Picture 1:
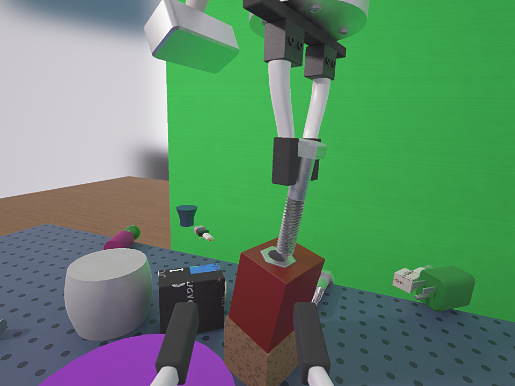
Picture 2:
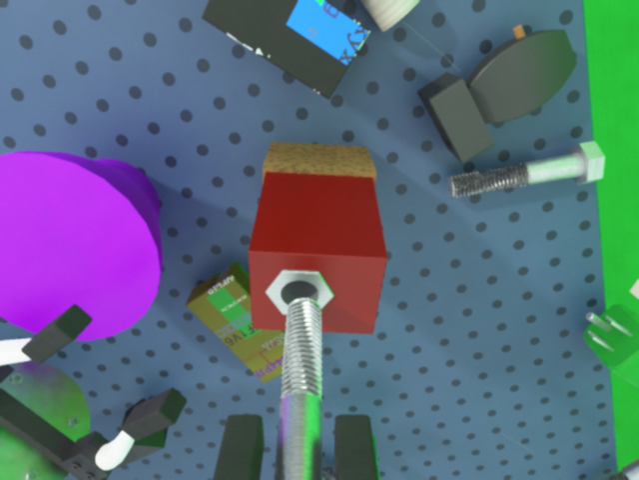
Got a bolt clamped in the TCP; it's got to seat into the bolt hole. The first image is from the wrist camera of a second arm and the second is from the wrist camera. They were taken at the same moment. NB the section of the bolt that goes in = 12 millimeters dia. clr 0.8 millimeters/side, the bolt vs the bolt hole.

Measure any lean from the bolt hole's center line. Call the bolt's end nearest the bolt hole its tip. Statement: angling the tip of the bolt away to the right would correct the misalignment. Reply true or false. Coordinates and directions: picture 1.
false

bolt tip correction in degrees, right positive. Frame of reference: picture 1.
-2

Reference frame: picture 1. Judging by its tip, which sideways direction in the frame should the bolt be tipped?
Left

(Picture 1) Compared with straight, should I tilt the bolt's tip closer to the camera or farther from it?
Farther from the camera.

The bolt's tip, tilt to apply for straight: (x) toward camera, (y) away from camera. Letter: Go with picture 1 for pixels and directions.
y

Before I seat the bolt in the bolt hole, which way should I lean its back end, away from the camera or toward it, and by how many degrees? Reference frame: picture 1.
Toward the camera, by 2 degrees.

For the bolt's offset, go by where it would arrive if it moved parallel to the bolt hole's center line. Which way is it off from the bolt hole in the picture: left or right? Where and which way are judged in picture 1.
Right

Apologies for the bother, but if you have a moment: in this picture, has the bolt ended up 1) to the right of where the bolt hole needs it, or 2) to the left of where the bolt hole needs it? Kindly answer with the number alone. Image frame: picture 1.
1

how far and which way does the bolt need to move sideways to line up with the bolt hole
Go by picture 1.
3 mm left
